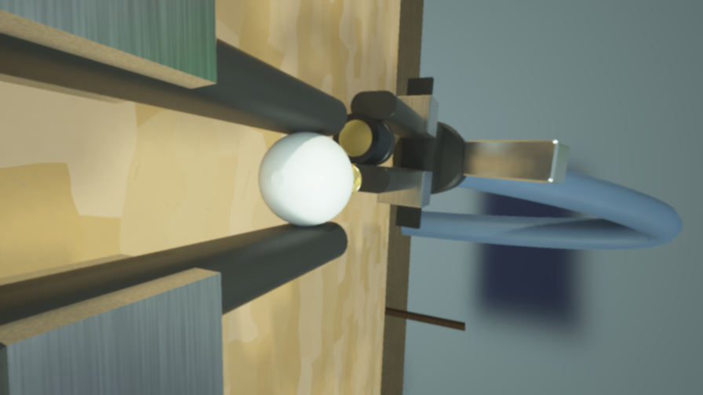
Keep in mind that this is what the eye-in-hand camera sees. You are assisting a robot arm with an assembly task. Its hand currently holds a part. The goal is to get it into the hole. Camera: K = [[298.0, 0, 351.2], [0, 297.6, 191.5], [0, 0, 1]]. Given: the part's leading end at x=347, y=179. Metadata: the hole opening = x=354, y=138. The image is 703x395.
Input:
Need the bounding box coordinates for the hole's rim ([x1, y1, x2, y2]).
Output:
[339, 120, 371, 156]
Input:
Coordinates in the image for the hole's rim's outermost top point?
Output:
x=357, y=119
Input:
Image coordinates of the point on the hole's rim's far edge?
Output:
x=339, y=136
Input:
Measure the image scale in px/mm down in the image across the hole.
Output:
2.4
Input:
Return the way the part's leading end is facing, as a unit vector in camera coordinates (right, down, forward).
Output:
[0.41, -0.03, 0.91]
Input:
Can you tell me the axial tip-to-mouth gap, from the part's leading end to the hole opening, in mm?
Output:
1.0 mm
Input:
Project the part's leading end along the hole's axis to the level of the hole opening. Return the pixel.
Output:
x=348, y=179
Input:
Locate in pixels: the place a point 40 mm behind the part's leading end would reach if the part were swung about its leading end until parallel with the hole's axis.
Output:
x=289, y=180
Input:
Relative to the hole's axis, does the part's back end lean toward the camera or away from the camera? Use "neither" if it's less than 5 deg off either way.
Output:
neither
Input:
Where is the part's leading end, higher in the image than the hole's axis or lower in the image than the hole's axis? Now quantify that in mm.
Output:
lower, 17.9 mm
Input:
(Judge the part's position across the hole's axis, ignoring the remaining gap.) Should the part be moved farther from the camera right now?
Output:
No
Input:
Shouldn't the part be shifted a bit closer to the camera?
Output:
Yes
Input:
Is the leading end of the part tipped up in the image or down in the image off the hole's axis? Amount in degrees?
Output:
down, 1.0 deg
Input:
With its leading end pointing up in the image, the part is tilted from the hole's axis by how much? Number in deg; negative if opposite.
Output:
-1.0
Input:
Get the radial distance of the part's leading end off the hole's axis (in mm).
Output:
17.9 mm
